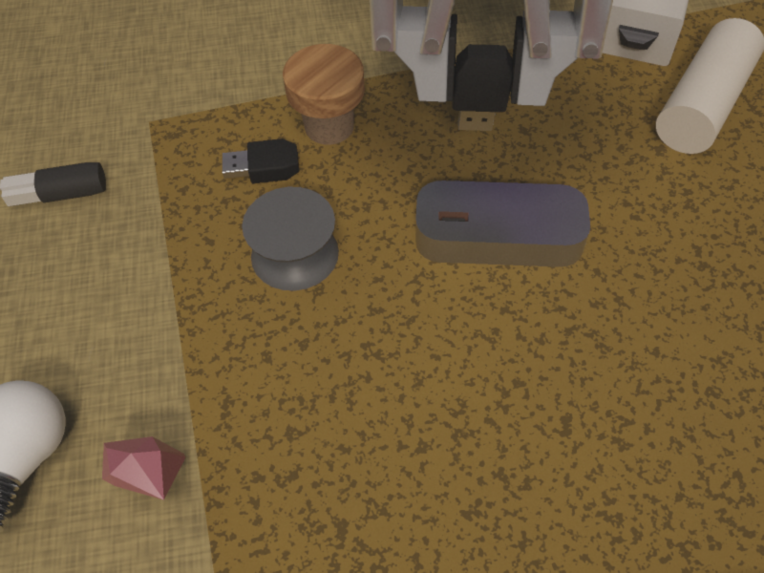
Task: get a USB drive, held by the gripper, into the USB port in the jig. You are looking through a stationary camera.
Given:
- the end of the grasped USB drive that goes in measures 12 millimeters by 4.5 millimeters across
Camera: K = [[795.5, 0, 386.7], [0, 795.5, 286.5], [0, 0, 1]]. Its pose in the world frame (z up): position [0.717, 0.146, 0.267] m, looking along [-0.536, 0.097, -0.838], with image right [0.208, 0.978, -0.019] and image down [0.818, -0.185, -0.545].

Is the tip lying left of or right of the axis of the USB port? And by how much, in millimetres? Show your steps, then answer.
Tip at x=474, y=126, USB port at x=453, y=216
Gap along the axis ≈ 56.5 mm
Pushed straight in, it lands at x=464, y=223
Its miss has a component of 11.8 px right
Scale that way ≈ 2.41 px/mm
Offset = 11.8 / 2.41 = 4.9 mm
Final answer: right, 4.9 mm

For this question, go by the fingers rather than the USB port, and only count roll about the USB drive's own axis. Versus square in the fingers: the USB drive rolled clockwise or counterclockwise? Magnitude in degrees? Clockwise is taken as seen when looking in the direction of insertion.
counterclockwise, 4°

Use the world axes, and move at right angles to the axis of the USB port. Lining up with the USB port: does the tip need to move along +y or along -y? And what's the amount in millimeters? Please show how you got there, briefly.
Move right ≈ -4.9 mm, along [0.33, 0.95, 0.00]
Move farther from the camera ≈ 3.0 mm, along [-0.95, 0.33, 0.00]
y: -4.9 × 0.95 + 3.0 × 0.33 = -3.7 mm
Final answer: -y, 3.7 mm

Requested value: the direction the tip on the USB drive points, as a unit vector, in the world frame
[-0.04, -0.03, -1.00]

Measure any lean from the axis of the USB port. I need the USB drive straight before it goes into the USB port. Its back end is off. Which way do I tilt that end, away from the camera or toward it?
Away from the camera.

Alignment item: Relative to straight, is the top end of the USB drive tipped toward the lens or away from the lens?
The top end is tipped 2° toward the lens.

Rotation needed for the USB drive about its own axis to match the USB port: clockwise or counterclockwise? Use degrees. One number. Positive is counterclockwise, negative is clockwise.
-2

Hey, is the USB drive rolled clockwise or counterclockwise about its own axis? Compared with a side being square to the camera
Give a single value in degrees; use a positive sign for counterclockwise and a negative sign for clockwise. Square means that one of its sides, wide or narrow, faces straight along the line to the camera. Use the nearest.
+9

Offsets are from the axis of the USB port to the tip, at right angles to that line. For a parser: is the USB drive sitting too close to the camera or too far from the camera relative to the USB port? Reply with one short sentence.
It is too close to the camera.

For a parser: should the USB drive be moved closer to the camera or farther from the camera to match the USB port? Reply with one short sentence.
It should be moved farther from the camera.

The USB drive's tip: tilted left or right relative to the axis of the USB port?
left

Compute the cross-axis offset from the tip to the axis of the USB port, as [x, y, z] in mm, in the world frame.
[-4.4, -3.7, 0.0]

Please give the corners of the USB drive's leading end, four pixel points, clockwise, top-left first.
x=457, y=120, x=491, y=121, x=491, y=131, x=458, y=130

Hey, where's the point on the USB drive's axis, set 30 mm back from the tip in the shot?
x=485, y=62

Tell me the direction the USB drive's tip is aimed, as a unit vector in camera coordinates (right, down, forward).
[-0.02, 0.52, 0.86]

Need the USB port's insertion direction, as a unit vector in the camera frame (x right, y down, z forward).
[0.02, 0.54, 0.84]

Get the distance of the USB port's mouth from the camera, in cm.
33.5 cm

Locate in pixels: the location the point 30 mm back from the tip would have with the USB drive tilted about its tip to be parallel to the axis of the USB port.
x=481, y=60

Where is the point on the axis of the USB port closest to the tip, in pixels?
x=461, y=119
